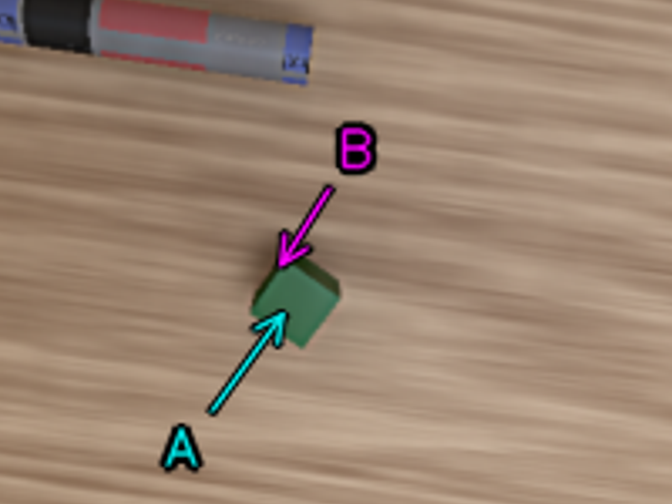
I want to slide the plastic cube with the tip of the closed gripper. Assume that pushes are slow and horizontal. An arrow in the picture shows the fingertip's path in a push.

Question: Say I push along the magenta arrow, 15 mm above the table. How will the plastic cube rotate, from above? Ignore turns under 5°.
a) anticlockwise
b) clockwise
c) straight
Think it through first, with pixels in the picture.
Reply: The push goes from [329, 188] to [281, 264].
In the picture, it goes mostly down.
The center of mass is at [295, 296]. Projected to the push's height, it's at [295, 301].
The push's line passes left of the center of mass.
Pushing down, left of the center of mass, turns it counterclockwise.
Answer: a
